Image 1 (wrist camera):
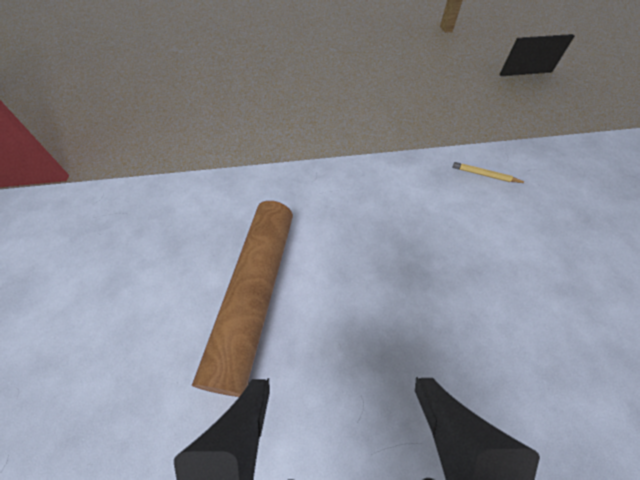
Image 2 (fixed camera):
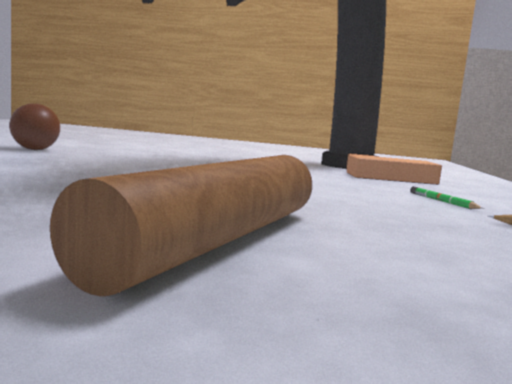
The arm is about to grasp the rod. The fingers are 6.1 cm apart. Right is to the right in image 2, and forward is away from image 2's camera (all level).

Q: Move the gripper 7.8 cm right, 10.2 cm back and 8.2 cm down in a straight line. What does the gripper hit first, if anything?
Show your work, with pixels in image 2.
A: Path of the gripper's tip: (187, 0) to (289, 124)
Height above the table: 14.6 cm to 6.4 cm
Nothing is in the way.
Answer: Nothing
